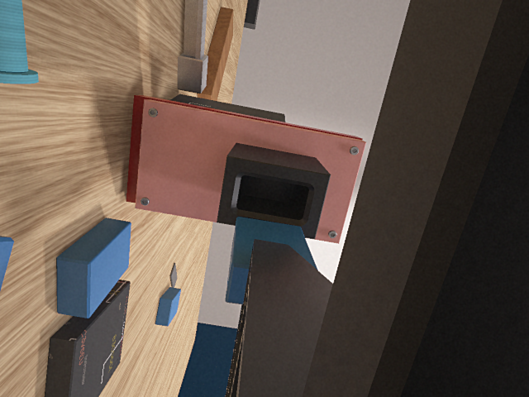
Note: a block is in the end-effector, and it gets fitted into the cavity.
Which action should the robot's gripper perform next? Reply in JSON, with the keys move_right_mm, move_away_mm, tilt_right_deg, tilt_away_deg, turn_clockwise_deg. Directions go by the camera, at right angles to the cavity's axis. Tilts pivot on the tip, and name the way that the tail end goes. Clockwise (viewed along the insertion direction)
{"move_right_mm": 3.0, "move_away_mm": -15.3, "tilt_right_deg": -3, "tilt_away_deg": 0, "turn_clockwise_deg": 0}
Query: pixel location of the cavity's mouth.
x=272, y=199
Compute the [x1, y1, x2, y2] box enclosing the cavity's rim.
[235, 175, 310, 222]
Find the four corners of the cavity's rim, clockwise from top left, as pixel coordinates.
x=241, y=175, x=310, y=188, x=302, y=222, x=235, y=210
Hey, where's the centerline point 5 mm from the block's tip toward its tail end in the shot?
x=267, y=240
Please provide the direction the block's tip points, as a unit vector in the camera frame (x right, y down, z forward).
[-0.05, -0.27, 0.96]
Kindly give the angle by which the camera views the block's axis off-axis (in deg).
23°
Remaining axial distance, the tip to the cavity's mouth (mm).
2.0 mm
